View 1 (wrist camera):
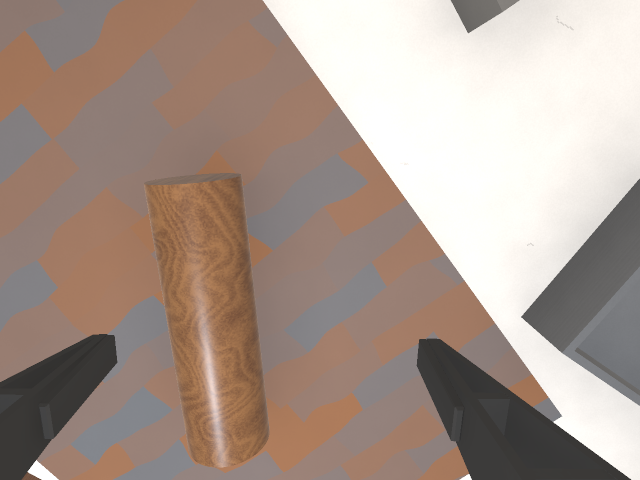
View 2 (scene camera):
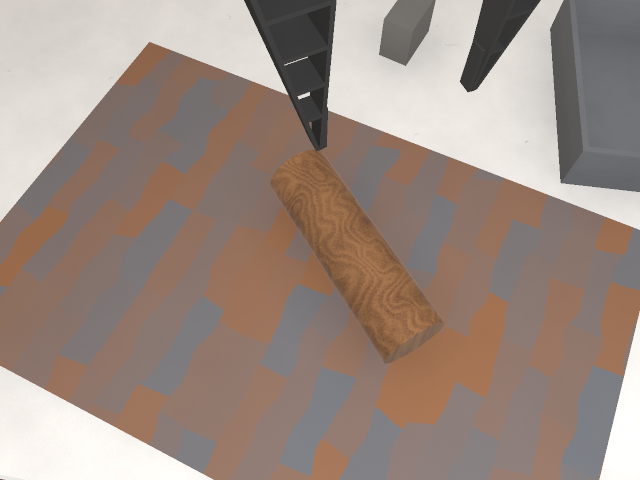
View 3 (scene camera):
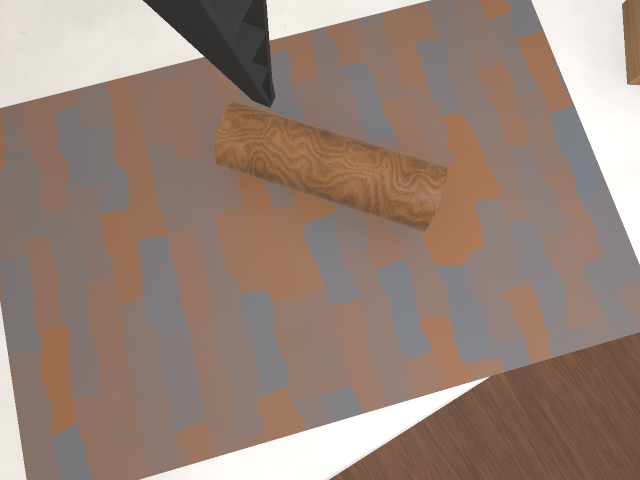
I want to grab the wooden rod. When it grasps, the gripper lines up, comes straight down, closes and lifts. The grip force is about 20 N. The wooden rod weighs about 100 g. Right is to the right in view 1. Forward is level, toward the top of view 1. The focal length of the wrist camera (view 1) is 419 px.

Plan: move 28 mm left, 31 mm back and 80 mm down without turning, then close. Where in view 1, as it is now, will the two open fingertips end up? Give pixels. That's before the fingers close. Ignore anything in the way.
[141, 323] and [313, 325]

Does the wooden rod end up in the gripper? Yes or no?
Yes

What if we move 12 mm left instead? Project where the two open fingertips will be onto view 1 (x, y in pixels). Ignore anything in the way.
[72, 348] and [374, 352]

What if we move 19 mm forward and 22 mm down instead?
[141, 256] and [403, 261]

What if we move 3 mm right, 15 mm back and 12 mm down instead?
[150, 372] and [414, 375]

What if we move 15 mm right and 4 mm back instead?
[175, 361] and [471, 365]

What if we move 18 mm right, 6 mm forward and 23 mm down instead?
[204, 293] and [456, 297]

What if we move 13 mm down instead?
[135, 326] and [406, 330]

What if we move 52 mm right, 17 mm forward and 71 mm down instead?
[310, 227] and [498, 231]

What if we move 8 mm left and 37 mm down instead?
[141, 296] and [370, 299]
